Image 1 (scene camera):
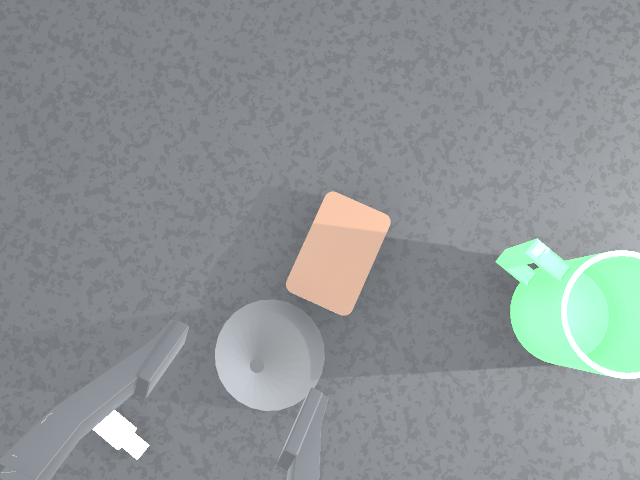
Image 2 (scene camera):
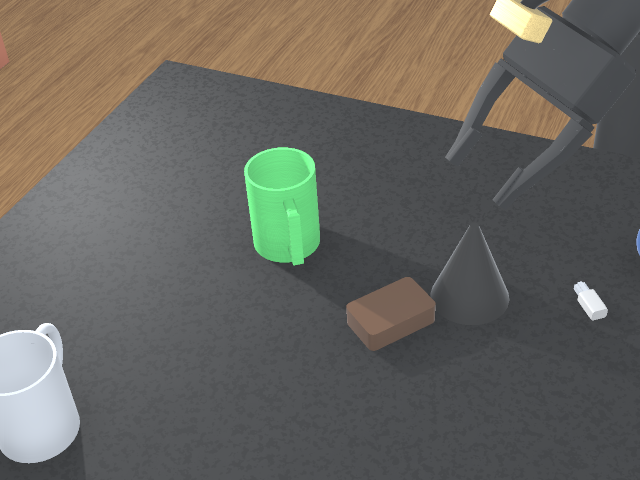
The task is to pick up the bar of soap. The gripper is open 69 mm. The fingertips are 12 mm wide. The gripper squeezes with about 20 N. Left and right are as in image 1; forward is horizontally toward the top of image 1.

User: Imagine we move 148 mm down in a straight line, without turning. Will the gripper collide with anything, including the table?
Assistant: Yes.
